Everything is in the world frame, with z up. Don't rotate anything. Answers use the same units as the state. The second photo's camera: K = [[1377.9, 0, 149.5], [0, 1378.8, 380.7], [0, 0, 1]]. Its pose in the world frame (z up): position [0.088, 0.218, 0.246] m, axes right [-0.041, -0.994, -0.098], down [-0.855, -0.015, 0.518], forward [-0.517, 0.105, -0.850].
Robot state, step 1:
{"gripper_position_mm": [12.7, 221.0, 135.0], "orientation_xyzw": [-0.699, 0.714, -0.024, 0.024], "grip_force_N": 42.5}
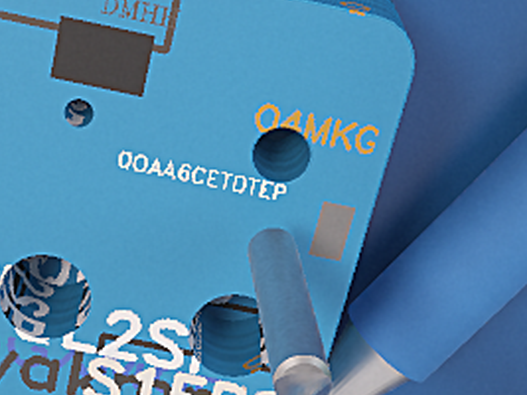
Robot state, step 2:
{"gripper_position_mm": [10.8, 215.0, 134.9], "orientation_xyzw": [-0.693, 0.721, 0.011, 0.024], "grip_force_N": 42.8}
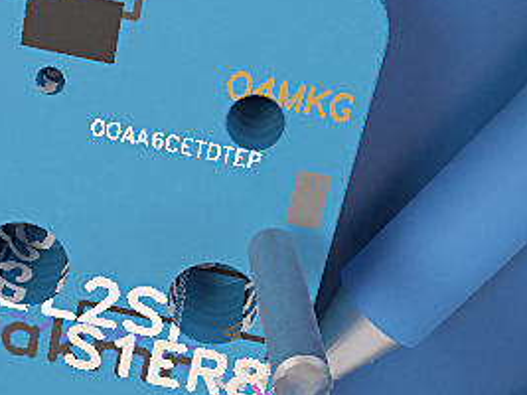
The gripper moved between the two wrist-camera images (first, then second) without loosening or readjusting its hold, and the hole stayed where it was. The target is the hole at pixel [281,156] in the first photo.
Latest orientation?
[-0.693, 0.721, 0.011, 0.024]
